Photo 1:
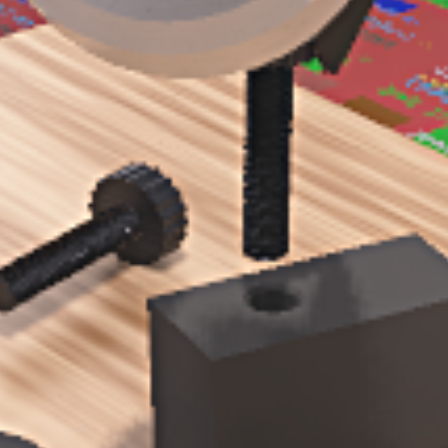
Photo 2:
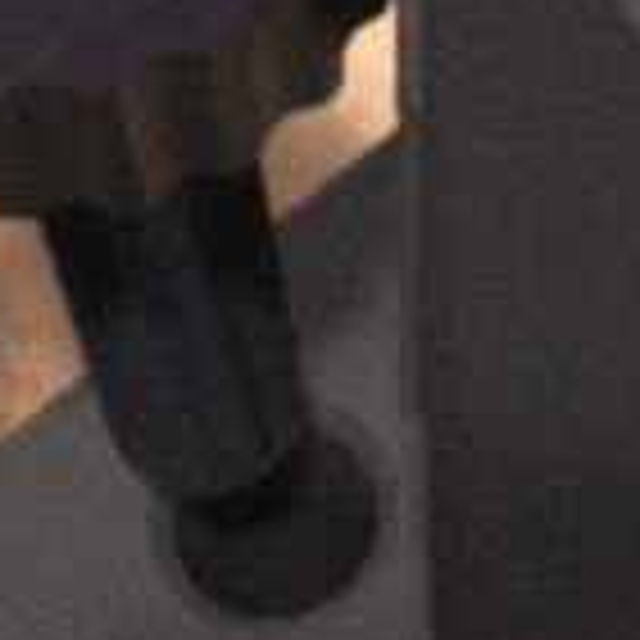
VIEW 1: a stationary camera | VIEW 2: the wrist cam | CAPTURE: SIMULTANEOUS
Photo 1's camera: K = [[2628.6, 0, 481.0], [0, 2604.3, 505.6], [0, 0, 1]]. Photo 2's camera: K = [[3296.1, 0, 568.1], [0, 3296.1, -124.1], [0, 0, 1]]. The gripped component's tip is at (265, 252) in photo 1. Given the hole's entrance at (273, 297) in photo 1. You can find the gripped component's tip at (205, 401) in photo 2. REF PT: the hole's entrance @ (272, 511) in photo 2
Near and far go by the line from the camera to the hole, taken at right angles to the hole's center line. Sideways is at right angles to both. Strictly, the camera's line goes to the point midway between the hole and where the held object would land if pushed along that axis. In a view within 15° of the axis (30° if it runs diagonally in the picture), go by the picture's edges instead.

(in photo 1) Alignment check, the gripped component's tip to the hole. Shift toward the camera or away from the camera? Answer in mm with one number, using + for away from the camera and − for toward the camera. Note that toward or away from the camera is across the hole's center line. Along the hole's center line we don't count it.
-3.2
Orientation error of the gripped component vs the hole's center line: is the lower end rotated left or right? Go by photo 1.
Left
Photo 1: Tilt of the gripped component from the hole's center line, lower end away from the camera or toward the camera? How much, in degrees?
0 deg
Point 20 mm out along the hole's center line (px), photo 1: (272, 226)
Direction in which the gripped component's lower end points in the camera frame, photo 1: [-0.07, 0.84, 0.54]
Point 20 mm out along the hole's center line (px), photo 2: (230, 386)
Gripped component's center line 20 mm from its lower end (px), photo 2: (167, 260)
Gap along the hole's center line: 11.3 mm
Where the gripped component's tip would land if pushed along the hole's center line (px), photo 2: (230, 471)
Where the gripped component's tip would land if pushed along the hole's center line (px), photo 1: (265, 292)
